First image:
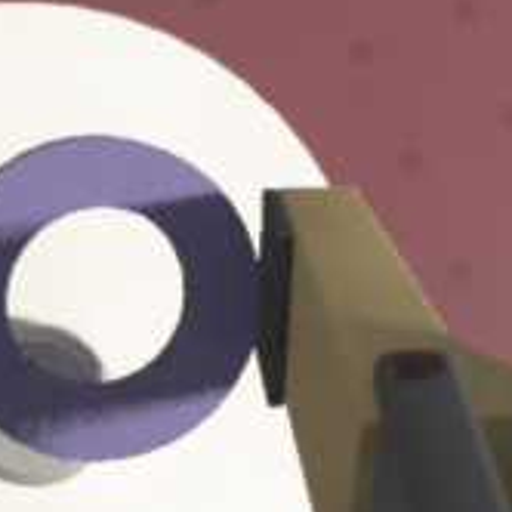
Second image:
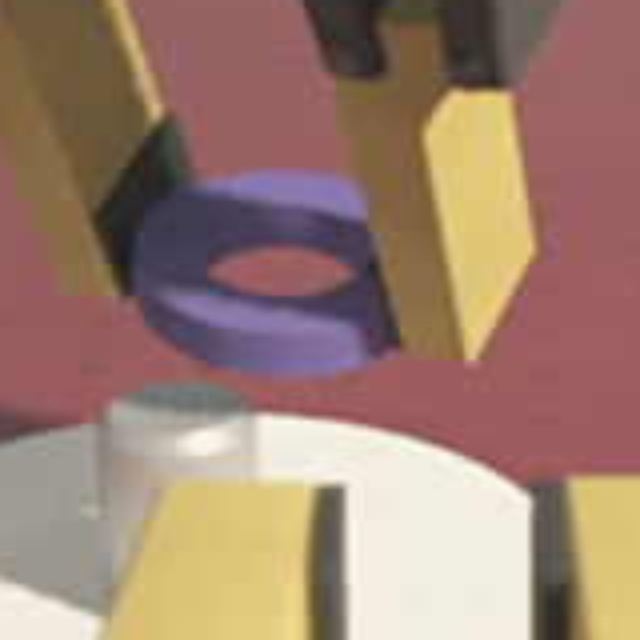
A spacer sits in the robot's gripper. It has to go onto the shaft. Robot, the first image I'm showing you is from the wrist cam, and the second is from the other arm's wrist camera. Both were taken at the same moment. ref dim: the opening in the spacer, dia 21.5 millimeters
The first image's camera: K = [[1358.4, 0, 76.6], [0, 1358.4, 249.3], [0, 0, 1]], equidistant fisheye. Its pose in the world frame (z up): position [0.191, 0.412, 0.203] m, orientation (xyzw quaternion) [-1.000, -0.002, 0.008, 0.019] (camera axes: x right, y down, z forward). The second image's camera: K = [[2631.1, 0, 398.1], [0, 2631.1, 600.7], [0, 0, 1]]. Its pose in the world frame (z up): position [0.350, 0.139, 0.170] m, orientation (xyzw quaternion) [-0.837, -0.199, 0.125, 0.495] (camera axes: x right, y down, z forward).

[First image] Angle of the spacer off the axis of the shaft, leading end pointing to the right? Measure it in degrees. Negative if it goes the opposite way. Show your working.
Leading end at (93, 293)
10 mm back along its center line: (105, 307)
If it were straight, that would be at (93, 292)
The difference has a component of 12.3 px to the right
At about 9.0 px/mm, that's 12.3 / 9.0 = 1.4 mm
Its rear end leans asin(1.4 / 10) = 8° that way, so its leading end points to the left
Answer: -8

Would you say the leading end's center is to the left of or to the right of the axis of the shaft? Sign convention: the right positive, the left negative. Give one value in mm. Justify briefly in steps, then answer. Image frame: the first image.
Leading end at (93, 293), shaft at (32, 408)
Gap along the axis ≈ 11.6 mm
Pushed straight on, it lands at (94, 293)
Its miss has a component of 61.6 px to the right
Scale that way ≈ 7.87 px/mm
Offset = 61.6 / 7.87 = 7.8 mm
Answer: 7.8

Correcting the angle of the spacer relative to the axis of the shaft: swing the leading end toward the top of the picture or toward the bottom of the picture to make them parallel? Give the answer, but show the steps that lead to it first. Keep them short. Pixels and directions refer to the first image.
Leading end at (93, 293)
10 mm back along its center line: (105, 307)
If it were straight, that would be at (93, 292)
The difference has a component of 14.5 px toward the bottom of the picture
At about 9.0 px/mm, that's 14.5 / 9.0 = 1.6 mm
Its rear end leans asin(1.6 / 10) = 9° that way, so its leading end points toward the top of the picture
Answer: Down

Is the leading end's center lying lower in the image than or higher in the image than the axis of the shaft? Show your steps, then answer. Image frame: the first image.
Leading end at (93, 293), shaft at (32, 408)
Gap along the axis ≈ 11.6 mm
Pushed straight on, it lands at (94, 293)
Its miss has a component of 114.4 px toward the top of the picture
Scale that way ≈ 7.86 px/mm
Offset = 114.4 / 7.86 = 14.6 mm
Answer: Higher
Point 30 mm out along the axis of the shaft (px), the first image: (18, 430)
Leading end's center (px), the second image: (281, 293)
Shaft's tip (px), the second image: (175, 407)
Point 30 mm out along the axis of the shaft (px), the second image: (162, 183)
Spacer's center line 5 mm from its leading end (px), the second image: (281, 260)
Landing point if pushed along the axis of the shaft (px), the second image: (284, 376)
